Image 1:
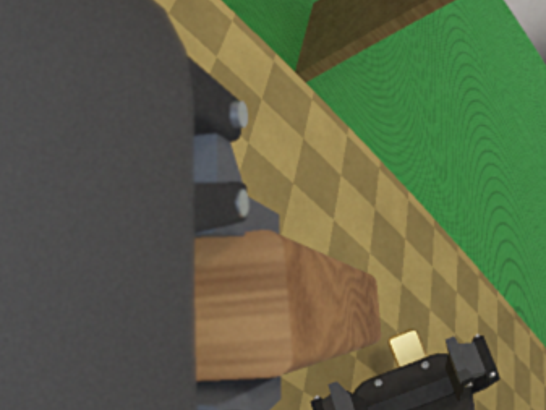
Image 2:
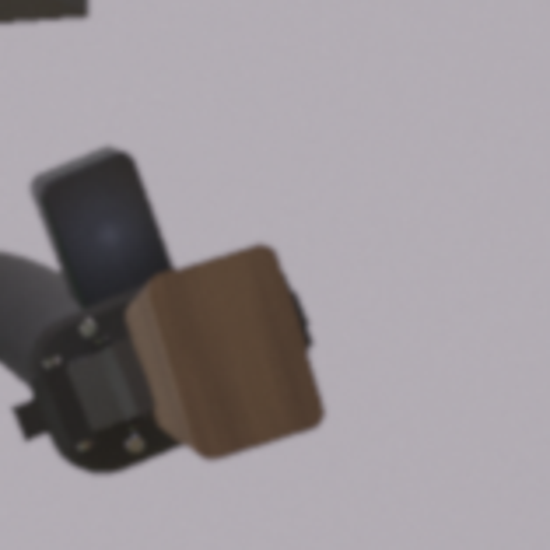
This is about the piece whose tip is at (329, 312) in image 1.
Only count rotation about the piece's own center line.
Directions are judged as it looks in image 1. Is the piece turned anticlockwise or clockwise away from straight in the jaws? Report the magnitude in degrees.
Anticlockwise, 5°
